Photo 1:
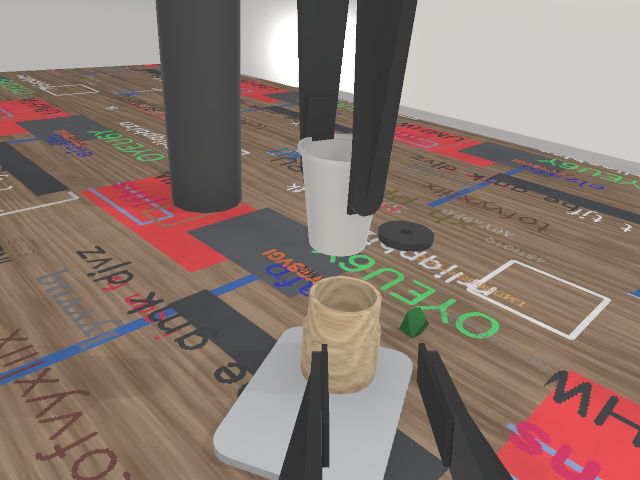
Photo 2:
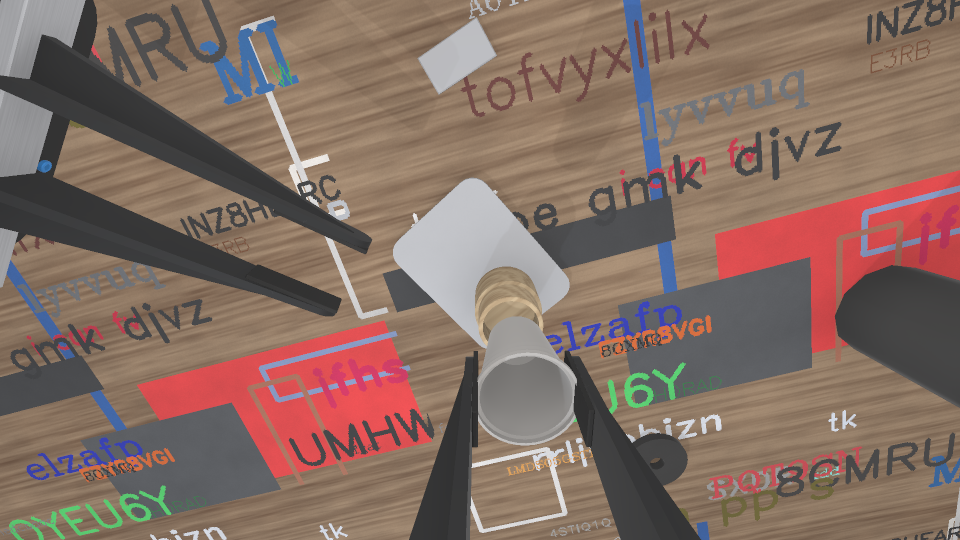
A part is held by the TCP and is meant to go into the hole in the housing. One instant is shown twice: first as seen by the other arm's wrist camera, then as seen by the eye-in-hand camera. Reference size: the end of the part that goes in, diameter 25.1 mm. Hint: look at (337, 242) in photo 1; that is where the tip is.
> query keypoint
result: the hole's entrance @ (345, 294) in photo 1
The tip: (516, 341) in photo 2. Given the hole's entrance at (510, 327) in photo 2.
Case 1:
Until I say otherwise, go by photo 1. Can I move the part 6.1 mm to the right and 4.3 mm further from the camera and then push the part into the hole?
Yes. It's already straight, so go ahead.

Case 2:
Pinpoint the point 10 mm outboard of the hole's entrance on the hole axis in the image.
(347, 276)

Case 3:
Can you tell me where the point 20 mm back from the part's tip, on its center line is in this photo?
(340, 201)

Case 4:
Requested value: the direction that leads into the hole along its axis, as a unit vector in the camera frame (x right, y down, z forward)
[-0.07, 0.89, 0.44]

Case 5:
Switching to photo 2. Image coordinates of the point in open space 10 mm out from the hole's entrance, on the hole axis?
(512, 336)

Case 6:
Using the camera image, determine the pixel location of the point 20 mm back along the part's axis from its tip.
(520, 364)

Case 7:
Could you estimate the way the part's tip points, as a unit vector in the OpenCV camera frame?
[0.00, -0.30, 0.95]

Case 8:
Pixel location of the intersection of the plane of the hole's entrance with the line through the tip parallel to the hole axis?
(511, 314)

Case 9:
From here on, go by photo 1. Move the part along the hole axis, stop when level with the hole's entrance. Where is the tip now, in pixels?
(332, 297)
